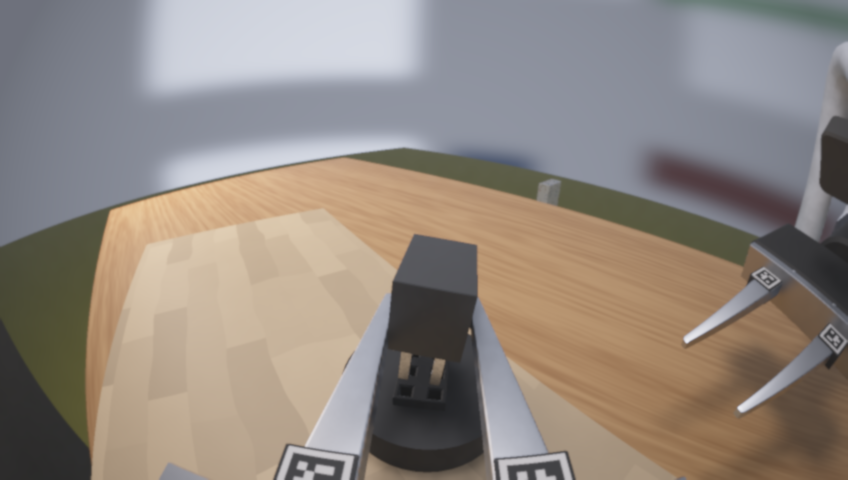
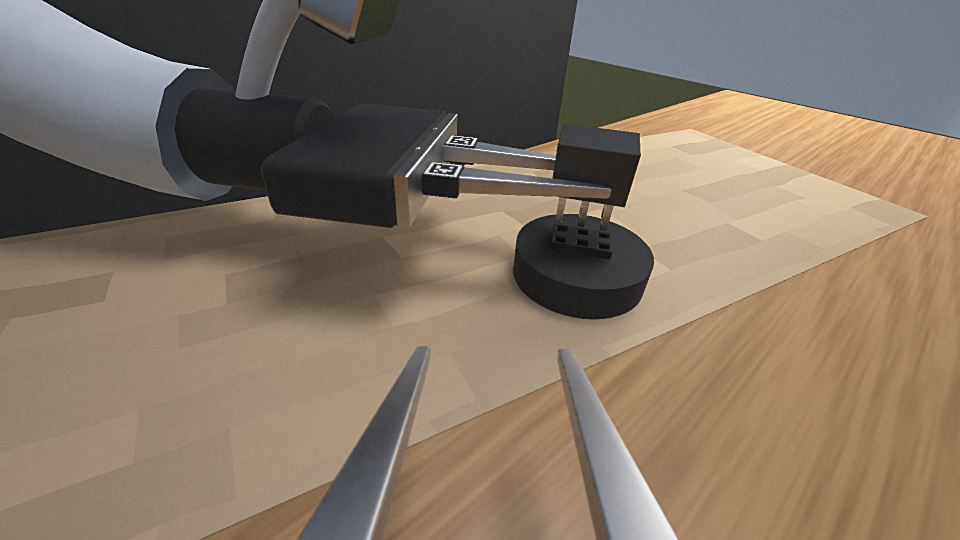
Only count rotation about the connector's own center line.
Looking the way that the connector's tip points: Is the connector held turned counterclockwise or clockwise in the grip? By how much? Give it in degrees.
Clockwise, 6°
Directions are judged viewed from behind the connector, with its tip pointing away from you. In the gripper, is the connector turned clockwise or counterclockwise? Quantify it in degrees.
Clockwise, 6°
